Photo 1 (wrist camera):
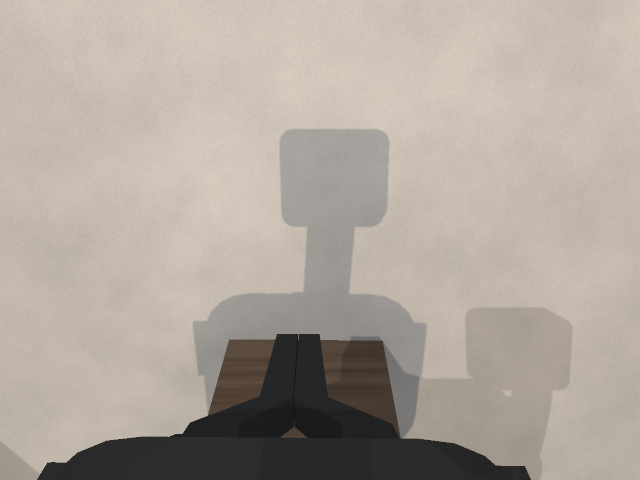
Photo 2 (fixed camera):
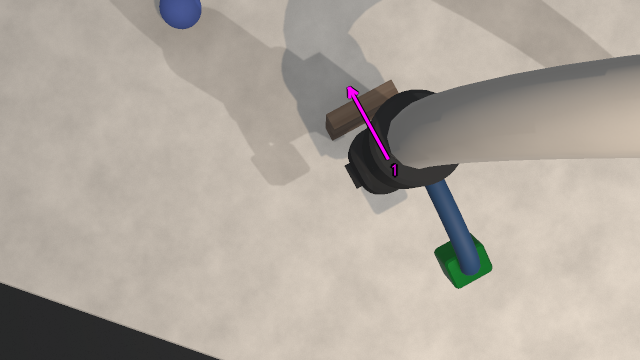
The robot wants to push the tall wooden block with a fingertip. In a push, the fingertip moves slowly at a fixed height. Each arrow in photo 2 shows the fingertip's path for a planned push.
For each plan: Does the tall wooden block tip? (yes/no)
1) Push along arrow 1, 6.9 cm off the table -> yes
